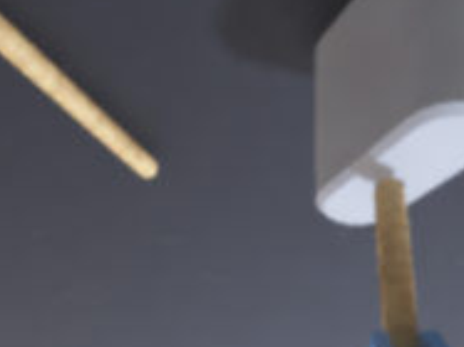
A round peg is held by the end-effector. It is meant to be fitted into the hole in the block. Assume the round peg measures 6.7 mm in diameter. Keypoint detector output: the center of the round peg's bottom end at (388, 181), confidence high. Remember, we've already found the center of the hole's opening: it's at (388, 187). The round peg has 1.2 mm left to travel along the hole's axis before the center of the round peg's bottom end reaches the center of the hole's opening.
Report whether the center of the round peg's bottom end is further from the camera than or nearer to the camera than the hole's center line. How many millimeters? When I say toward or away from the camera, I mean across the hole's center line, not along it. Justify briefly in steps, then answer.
Tip at (388, 181), hole at (388, 187)
Gap along the axis ≈ 1.2 mm
Pushed straight in, it lands at (388, 176)
Its miss has a component of 10.3 px nearer to the camera
Scale that way ≈ 2.46 px/mm
Offset = 10.3 / 2.46 = 4.2 mm
Final answer: 4.2 mm nearer
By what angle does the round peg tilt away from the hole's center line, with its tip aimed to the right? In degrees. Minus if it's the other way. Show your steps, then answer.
Tip at (388, 181)
30 mm back along its center line: (398, 301)
If it were straight, that would be at (393, 312)
The difference has a component of 4.8 px to the right
At about 5.09 px/mm, that's 4.8 / 5.09 = 0.9 mm
Its rear end leans asin(0.9 / 30) = 2° that way, so its tip points to the left
Final answer: -2
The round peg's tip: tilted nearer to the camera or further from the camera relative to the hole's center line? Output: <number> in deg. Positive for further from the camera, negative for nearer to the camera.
10
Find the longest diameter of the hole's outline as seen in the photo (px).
31
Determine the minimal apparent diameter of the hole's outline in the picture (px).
16
